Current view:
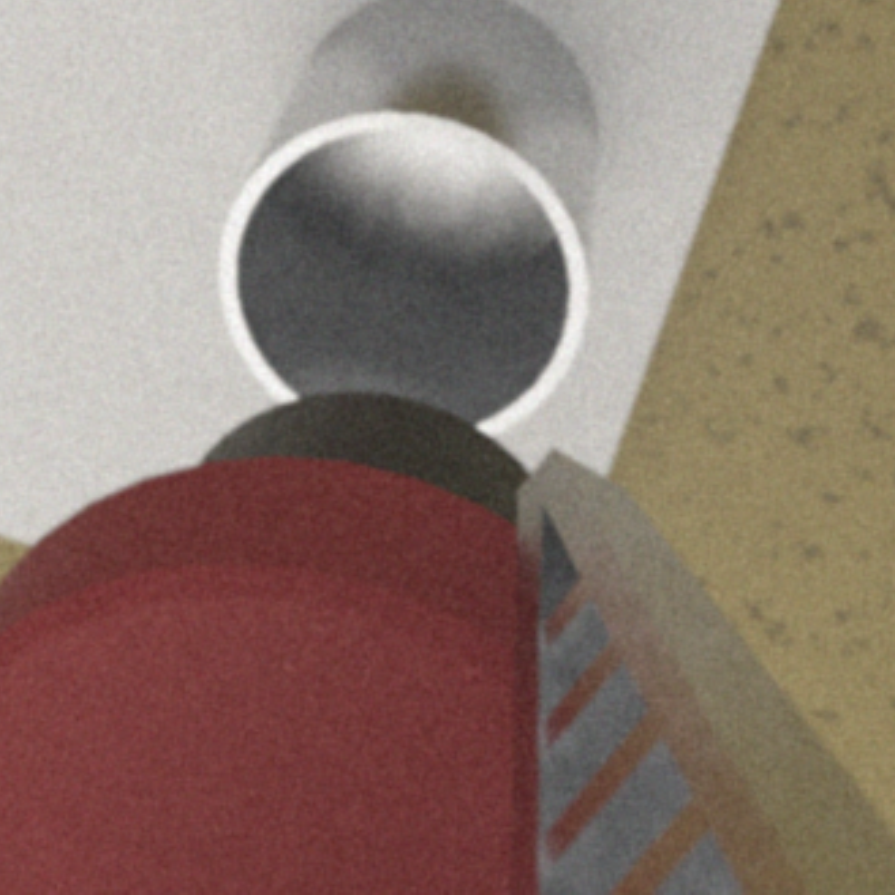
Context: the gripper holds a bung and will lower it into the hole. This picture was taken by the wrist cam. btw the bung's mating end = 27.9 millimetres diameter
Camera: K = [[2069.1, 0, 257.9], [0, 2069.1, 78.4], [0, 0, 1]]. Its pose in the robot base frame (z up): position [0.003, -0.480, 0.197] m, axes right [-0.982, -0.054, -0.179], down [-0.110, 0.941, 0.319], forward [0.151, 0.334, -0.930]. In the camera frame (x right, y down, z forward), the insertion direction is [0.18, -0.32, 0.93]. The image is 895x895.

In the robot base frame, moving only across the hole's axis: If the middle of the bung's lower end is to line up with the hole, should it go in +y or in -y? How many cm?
+y, 0.3 cm
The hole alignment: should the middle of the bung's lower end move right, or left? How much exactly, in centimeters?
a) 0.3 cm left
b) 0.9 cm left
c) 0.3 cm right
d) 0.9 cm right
a
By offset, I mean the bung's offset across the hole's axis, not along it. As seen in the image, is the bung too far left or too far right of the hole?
Too far right
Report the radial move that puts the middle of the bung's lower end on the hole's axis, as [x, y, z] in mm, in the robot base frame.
[3.4, 2.9, 0.0]
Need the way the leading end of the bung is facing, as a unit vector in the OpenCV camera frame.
[0.19, -0.31, 0.93]
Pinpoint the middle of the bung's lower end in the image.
(368, 577)
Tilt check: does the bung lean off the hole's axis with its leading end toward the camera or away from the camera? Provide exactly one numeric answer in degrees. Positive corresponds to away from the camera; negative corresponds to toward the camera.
1
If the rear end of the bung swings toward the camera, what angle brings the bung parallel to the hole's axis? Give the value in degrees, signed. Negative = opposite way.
-1
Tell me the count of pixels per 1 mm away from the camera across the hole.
10.9
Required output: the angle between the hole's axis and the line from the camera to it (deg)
25°
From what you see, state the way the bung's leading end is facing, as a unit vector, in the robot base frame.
[-0.01, 0.01, -1.00]
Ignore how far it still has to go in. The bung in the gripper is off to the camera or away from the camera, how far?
To the camera, 3 mm.
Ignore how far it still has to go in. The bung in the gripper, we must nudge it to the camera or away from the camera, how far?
Away from the camera, 3 mm.
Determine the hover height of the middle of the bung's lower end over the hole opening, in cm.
4.8 cm
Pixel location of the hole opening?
(400, 286)
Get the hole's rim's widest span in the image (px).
338 px
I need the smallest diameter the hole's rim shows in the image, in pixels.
304 px
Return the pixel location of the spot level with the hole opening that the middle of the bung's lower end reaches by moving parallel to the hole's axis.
(444, 259)
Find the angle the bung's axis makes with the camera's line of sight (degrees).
32°
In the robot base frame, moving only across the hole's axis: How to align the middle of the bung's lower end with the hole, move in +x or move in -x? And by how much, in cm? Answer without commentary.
+x, 0.3 cm
